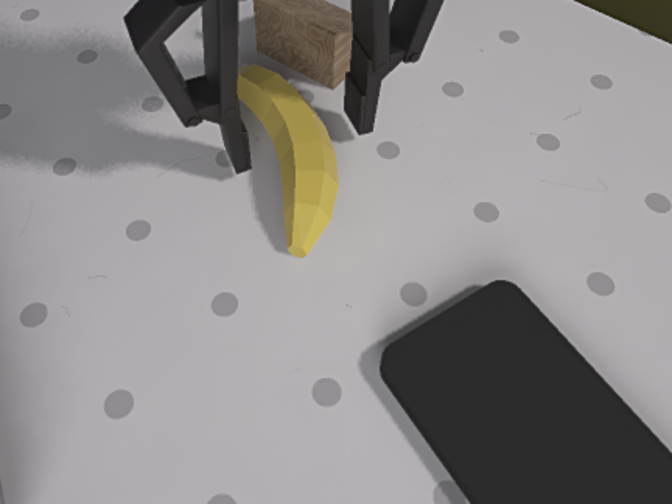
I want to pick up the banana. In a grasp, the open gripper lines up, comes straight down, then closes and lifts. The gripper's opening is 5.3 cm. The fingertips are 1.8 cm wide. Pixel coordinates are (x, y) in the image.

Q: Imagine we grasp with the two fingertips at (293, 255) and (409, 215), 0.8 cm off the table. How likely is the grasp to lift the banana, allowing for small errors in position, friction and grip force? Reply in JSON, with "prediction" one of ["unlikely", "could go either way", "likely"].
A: {"prediction": "could go either way"}
